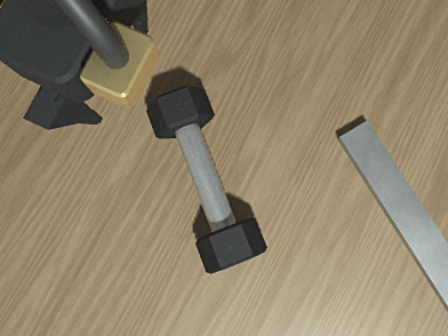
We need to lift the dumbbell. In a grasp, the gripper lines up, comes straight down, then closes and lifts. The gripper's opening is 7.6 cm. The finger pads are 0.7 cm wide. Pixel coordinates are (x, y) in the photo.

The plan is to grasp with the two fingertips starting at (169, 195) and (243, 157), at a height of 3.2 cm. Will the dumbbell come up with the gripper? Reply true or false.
false
